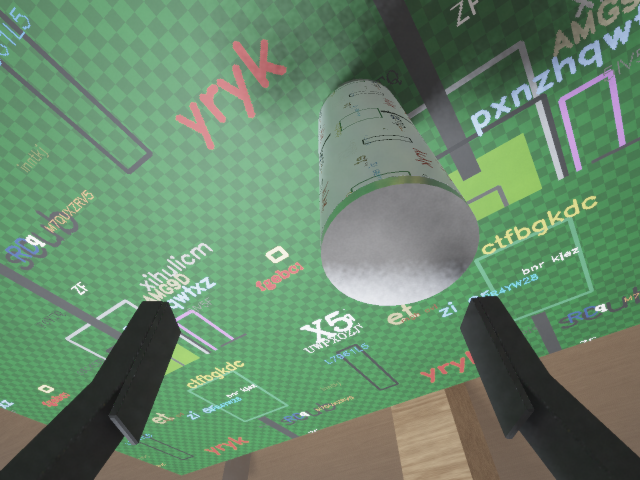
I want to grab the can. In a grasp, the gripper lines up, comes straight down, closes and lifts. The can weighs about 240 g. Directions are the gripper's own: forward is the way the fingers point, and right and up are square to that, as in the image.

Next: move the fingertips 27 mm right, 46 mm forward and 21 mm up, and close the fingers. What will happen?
It's held firmly, and lifts cleanly.
